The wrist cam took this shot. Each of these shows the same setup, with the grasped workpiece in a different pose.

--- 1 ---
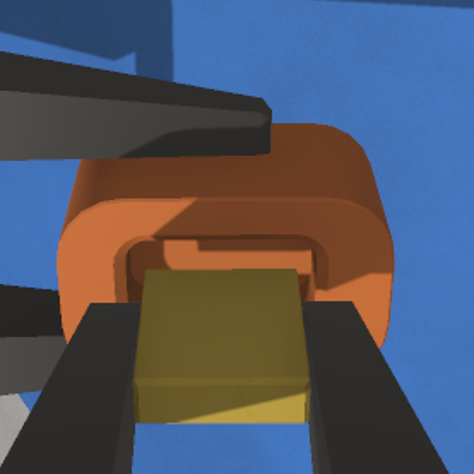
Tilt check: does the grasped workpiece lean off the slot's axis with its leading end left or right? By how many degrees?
0°
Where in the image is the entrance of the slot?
(221, 284)

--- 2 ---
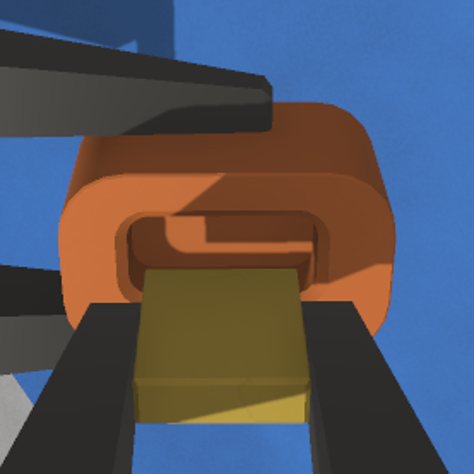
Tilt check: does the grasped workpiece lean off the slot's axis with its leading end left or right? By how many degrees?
0°
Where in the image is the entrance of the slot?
(222, 261)

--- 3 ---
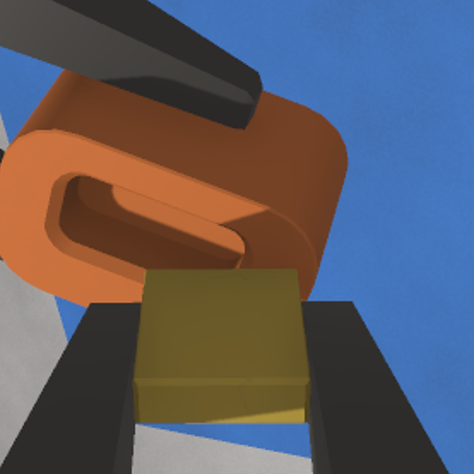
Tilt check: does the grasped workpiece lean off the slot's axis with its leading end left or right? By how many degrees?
Left, 10°
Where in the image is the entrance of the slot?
(147, 242)

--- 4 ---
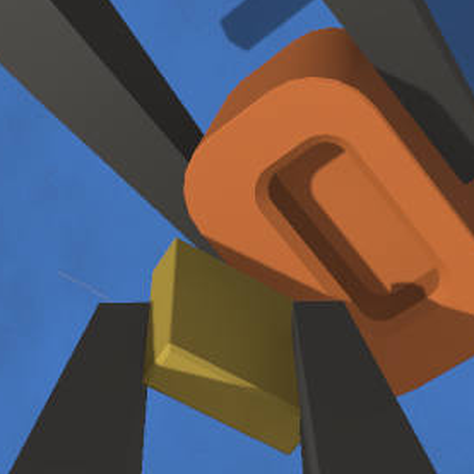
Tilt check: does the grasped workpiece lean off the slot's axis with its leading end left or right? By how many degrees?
Left, 11°
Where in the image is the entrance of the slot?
(353, 239)

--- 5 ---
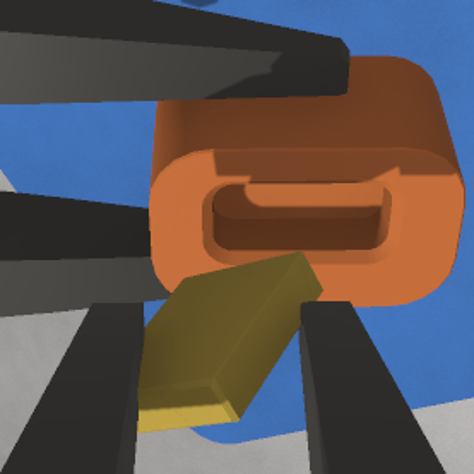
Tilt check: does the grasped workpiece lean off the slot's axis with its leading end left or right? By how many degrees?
Right, 26°
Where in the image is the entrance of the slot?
(302, 224)

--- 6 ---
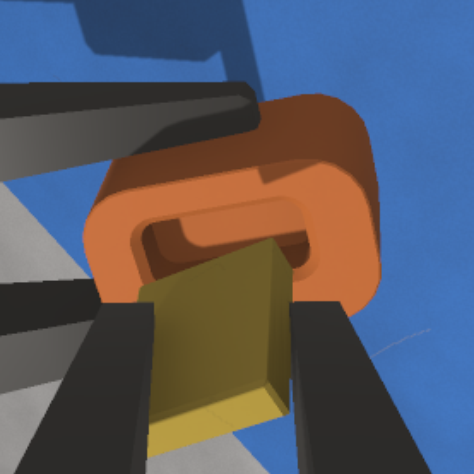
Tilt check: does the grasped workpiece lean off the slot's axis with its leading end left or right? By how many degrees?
Left, 4°
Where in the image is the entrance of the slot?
(224, 250)

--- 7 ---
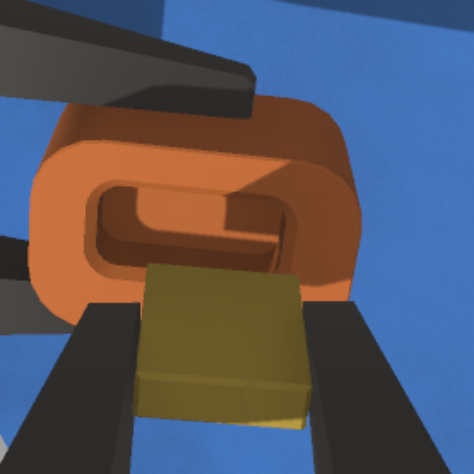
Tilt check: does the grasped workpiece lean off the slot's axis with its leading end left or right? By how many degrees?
Left, 1°
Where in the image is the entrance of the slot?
(189, 238)

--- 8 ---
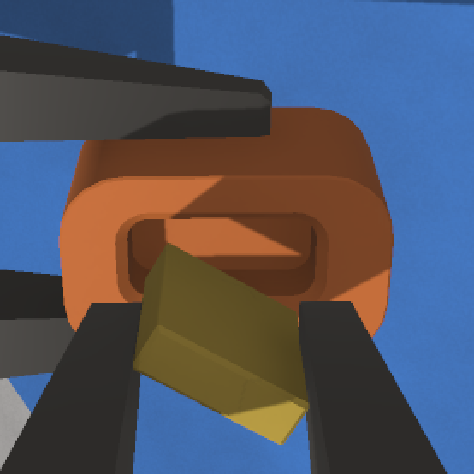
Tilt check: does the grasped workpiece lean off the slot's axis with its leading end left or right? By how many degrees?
0°
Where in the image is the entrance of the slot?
(221, 263)
